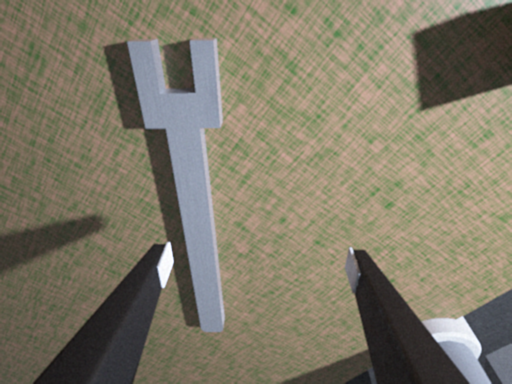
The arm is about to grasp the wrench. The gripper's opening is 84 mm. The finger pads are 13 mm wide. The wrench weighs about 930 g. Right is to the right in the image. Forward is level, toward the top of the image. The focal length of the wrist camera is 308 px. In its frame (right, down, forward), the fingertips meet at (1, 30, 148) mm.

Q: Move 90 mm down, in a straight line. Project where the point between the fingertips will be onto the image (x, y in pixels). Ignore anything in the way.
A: (261, 168)

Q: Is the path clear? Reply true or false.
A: true
